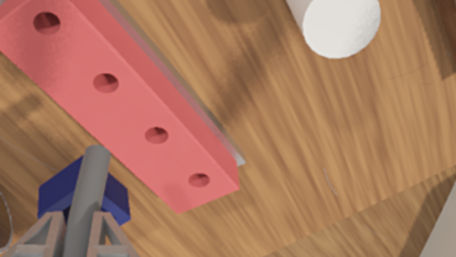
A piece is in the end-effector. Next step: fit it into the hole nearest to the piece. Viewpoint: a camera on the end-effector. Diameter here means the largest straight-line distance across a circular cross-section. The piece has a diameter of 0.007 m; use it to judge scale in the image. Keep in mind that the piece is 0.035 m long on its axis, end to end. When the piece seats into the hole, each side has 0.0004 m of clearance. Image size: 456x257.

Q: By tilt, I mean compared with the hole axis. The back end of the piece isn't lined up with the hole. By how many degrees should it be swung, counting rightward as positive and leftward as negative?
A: +4°
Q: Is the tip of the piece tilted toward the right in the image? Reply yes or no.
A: yes
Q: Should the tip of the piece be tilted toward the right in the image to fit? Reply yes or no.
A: no
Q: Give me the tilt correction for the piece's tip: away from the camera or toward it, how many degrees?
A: Away from the camera, 2°
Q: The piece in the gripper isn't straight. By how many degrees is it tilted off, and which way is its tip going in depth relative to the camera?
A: 2°, tip toward the camera
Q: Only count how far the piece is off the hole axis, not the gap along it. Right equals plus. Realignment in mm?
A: -0.7 mm
